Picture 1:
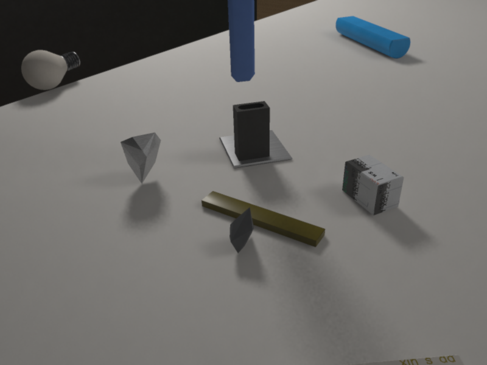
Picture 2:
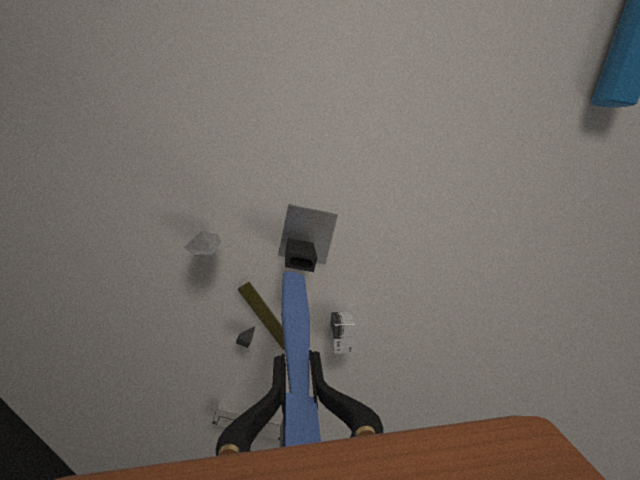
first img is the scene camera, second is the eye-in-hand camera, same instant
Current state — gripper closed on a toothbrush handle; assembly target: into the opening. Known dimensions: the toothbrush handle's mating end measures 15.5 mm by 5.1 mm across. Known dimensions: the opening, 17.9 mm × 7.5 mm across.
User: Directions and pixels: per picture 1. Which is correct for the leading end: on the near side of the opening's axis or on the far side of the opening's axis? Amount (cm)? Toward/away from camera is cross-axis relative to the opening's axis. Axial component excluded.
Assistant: 0.38 cm to the near side

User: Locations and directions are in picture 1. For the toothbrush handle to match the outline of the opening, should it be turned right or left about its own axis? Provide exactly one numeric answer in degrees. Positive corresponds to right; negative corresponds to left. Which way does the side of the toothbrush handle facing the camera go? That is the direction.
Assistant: 1.9

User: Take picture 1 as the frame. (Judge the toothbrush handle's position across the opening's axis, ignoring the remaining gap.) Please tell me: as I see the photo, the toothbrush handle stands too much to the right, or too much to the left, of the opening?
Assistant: Too much to the left

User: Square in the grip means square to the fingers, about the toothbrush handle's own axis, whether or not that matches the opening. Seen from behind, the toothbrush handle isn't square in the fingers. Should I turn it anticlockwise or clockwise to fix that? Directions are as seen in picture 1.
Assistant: anticlockwise

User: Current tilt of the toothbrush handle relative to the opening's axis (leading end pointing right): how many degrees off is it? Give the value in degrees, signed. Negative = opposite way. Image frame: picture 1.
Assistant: 0.0

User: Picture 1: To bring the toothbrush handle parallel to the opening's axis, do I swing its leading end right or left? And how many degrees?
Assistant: 0.0 degrees
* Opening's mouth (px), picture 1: (251, 106)
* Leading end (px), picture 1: (243, 80)
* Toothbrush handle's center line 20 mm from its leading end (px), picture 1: (242, 49)
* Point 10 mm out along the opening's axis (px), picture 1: (250, 92)
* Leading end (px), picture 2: (293, 274)
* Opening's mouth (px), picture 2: (301, 262)
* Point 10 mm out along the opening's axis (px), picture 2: (301, 267)
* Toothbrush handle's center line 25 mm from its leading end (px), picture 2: (294, 290)
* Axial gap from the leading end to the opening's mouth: 1.94 cm
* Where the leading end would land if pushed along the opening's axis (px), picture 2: (293, 264)
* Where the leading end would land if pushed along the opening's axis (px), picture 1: (243, 108)
